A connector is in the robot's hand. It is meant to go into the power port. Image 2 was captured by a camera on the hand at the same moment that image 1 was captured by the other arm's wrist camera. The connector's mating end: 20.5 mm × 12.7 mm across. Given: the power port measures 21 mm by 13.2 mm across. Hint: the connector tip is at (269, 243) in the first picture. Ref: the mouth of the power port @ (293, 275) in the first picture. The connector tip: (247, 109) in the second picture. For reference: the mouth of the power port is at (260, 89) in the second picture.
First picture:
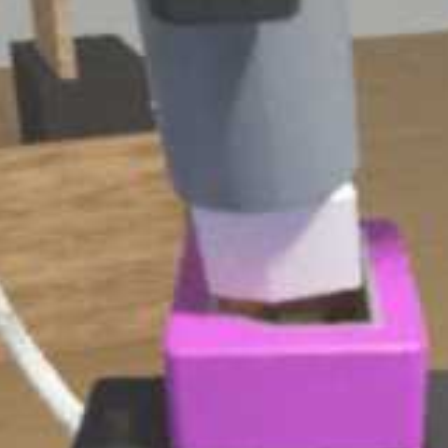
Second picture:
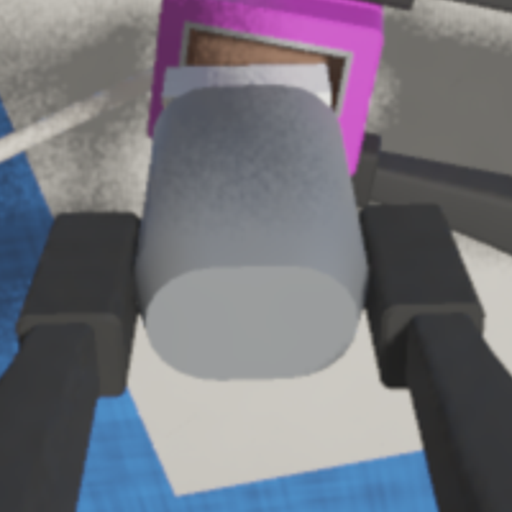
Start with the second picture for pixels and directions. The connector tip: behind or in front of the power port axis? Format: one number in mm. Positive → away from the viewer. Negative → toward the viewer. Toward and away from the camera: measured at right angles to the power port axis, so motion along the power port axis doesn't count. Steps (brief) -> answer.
The second picture: tip at (247, 109), power port at (260, 89)
The first picture: tip at (269, 243), power port at (293, 275)
Let g be the gap along the axis, d the offset away from the second picture's camera, and s the offset to the right in the second picture
s ≈ -0.9 mm
In the second picture it looks 3.1 mm out along the axis: 0.35 g + 0.94 d + 0.01 s = 3.1
In the first picture it looks 3.0 mm out along the axis: 0.92 g + 0.06 d - 0.39 s = 3.0
Solving: g = 2.7 mm, d = 2.3 mm
So: 2.3
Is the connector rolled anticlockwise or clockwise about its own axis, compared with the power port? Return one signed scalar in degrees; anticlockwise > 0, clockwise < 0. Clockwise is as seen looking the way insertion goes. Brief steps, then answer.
Across its tip, its midline runs from (169, 110) to (324, 107)
Matched to the power port, that would run from (169, 99) to (322, 118)
So it's rolled about 9° anticlockwise
So: 9
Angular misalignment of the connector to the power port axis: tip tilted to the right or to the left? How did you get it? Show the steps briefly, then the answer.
Tip at (247, 109)
30 mm back along its center line: (250, 234)
If it were straight, that would be at (213, 209)
The difference has a component of 42.6 px to the right
At about 9.3 px/mm, that's 42.6 / 9.3 = 4.6 mm
Its tail end leans asin(4.6 / 30) = 9° that way, so its tip points to the left
So: Left
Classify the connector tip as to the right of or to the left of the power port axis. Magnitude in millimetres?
Left, 0.9 mm
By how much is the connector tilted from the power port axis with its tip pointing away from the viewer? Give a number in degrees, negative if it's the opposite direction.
-4
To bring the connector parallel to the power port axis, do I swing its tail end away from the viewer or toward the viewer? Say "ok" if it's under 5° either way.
ok
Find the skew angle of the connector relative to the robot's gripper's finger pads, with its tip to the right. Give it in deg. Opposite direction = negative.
0
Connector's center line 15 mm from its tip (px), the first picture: (248, 87)
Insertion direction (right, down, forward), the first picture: [0.01, 0.87, 0.49]
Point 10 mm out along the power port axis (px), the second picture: (252, 116)
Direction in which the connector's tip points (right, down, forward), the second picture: [-0.04, -0.55, 0.83]
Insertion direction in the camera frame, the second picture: [0.09, -0.46, 0.88]
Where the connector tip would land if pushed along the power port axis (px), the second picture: (249, 102)
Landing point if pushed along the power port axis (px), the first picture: (270, 271)
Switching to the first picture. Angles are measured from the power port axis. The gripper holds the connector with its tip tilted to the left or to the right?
The tip is tilted to the right.
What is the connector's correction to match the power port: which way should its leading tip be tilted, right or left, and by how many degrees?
Left, 5 degrees
